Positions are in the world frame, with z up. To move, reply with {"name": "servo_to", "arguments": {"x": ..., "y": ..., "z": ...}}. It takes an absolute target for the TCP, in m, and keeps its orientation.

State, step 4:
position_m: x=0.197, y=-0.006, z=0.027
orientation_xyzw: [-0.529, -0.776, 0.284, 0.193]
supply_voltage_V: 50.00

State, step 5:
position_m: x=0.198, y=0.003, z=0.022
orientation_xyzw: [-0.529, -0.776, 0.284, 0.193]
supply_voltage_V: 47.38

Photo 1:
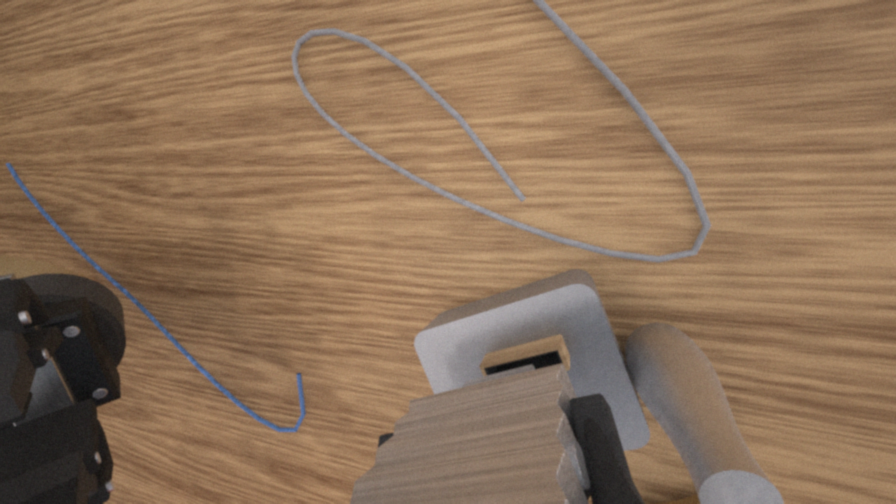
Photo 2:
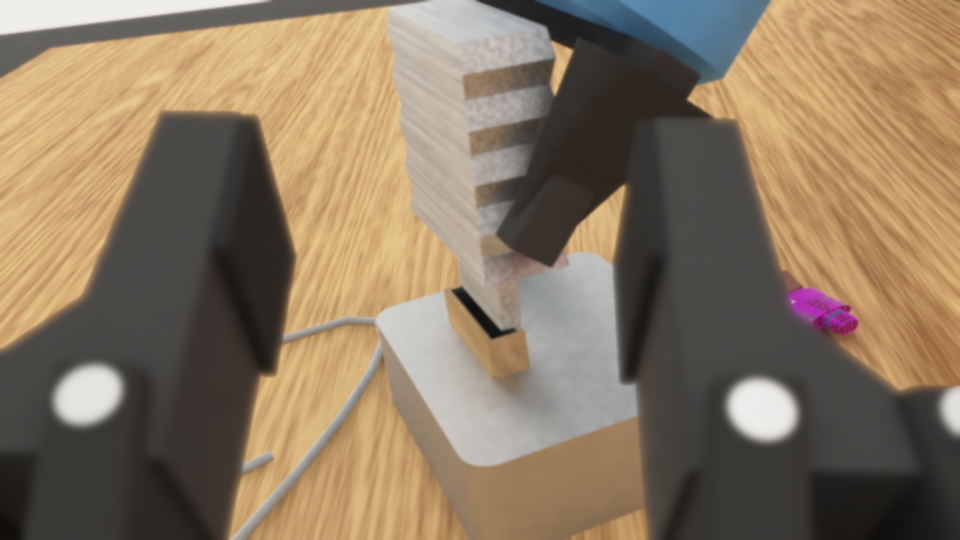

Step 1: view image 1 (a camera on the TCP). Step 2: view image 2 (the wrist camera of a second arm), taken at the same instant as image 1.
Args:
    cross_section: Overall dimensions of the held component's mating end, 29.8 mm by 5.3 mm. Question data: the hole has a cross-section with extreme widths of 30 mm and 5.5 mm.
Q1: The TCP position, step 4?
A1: x=0.197, y=-0.006, z=0.027
